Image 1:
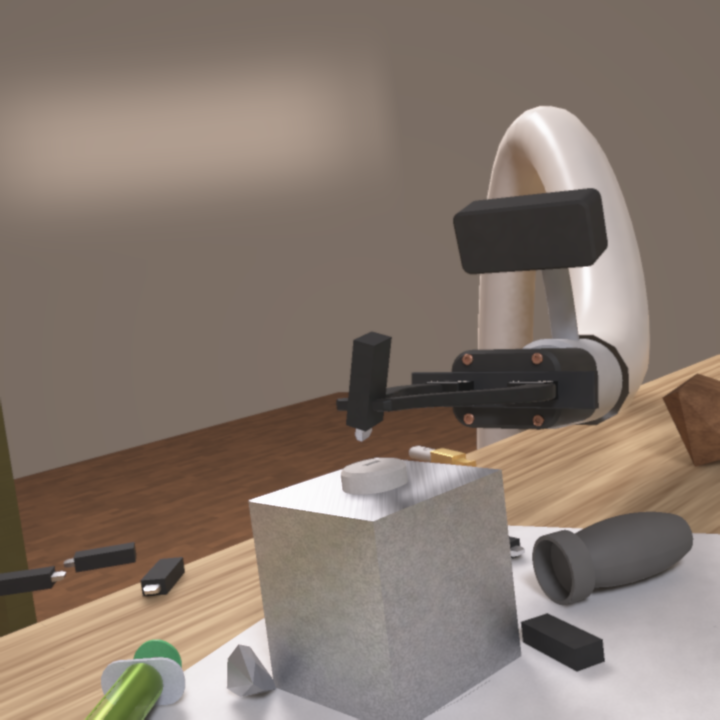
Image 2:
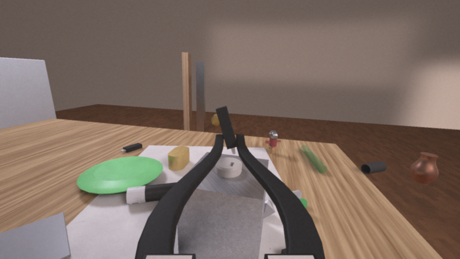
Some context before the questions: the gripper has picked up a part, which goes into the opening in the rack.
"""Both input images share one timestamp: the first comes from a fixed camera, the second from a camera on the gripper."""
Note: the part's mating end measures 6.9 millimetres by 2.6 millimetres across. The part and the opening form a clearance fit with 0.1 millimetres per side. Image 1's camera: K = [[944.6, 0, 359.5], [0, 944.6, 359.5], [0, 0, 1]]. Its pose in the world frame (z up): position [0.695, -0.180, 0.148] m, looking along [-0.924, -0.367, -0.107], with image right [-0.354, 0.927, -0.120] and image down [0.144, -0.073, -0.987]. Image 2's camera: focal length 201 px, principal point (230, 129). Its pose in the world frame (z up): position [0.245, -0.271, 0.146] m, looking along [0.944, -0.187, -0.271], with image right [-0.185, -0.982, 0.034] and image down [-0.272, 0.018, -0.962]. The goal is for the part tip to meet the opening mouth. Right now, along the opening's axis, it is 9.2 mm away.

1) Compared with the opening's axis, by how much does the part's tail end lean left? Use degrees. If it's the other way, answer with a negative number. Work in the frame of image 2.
+18

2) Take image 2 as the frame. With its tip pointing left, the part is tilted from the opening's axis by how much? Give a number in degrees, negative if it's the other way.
-18

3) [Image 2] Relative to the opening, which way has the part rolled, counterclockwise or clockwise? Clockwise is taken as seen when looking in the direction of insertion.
Counterclockwise

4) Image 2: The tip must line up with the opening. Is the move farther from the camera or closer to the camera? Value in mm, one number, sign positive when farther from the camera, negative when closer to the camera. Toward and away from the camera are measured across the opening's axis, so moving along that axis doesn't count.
-0.9

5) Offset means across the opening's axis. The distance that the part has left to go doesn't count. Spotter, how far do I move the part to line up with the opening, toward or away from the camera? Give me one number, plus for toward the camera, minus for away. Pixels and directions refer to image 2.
+0.9 mm

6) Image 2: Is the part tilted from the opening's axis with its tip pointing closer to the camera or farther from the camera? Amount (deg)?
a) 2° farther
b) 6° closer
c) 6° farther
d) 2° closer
b

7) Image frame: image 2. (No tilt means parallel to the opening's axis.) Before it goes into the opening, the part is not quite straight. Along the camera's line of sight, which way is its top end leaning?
Away from the camera

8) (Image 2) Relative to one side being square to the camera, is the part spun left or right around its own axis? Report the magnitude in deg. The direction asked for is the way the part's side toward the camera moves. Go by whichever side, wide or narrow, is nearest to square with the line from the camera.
Hard to tell from this view: probably between 40° left and 13° right. I'd look again from closer, or from another side.
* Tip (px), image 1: (363, 438)
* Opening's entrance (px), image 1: (371, 463)
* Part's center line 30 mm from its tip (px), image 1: (370, 359)
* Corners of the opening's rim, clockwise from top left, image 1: (361, 465), (376, 460), (381, 461), (367, 465)
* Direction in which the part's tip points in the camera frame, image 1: [-0.09, 0.93, 0.35]
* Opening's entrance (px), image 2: (231, 164)
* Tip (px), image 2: (234, 153)
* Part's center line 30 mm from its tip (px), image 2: (223, 116)
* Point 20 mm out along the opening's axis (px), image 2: (232, 140)
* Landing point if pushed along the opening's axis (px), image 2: (233, 163)
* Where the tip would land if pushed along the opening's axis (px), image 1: (366, 463)

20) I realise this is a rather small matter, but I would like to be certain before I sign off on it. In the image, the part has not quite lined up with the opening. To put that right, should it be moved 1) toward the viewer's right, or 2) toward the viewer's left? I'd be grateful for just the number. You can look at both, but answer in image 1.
1

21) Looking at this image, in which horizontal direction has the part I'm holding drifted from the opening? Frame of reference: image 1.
To the left.
